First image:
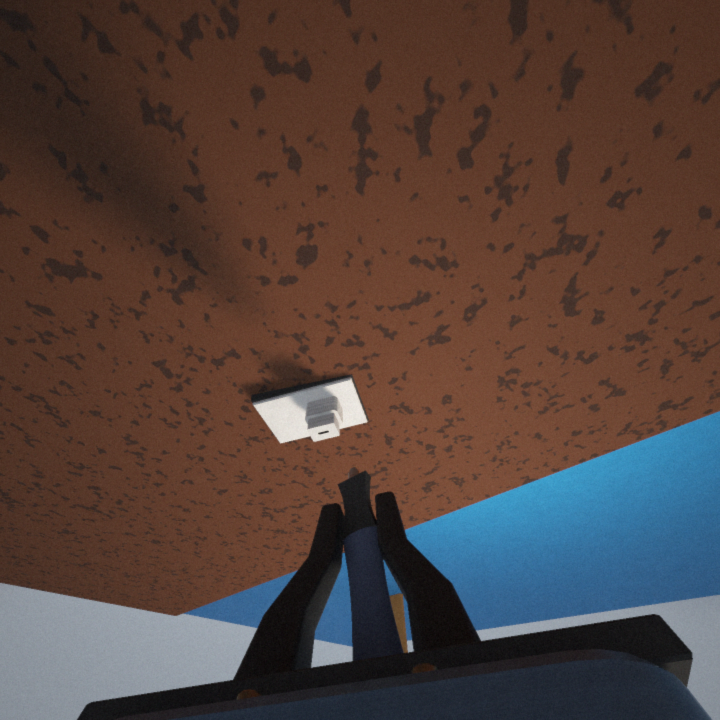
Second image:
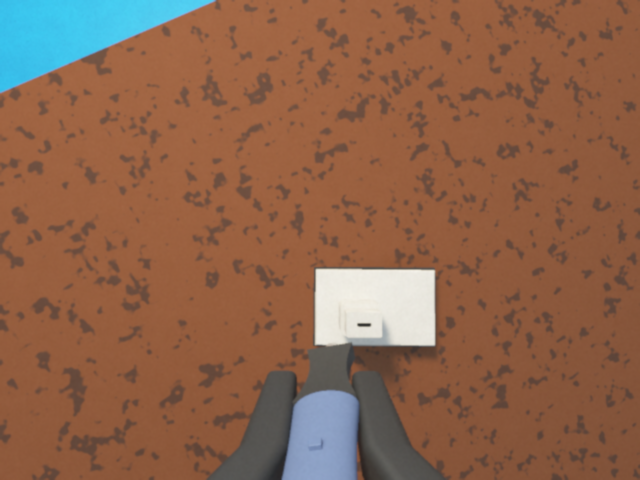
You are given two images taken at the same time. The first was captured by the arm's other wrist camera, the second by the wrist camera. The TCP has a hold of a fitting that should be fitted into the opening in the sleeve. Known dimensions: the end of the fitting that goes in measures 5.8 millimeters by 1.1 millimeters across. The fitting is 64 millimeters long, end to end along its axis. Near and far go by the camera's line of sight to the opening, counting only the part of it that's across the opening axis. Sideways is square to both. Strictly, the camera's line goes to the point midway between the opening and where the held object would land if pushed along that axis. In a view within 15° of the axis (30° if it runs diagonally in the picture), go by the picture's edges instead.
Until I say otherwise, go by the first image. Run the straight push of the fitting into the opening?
No. Swing the fitting's tail end 3° left and 8° to the far side, pivoting on its tip. Roll it 13° clockwise, as seen from its tail end. Move the fitting 14.8 mm left and 4.0 mm to the far side. Then slide it straight in.
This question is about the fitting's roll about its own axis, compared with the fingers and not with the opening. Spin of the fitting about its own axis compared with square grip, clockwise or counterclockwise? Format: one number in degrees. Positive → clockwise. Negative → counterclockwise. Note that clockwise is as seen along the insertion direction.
-13
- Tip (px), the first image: (352, 468)
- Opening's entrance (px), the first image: (323, 432)
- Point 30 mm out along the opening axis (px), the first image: (320, 484)
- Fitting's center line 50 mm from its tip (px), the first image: (370, 604)
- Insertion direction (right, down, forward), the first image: [-0.07, -0.56, 0.83]
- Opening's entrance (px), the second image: (364, 324)
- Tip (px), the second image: (332, 343)
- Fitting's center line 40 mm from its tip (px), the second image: (322, 444)
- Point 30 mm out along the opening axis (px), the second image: (380, 352)
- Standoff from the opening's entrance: 25.0 mm
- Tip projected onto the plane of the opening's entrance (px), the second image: (329, 322)
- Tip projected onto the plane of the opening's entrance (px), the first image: (350, 427)
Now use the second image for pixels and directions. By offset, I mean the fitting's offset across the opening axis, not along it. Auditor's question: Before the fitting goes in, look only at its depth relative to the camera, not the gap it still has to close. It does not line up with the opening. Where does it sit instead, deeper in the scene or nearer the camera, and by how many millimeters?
Nearer the camera, 6.3 mm
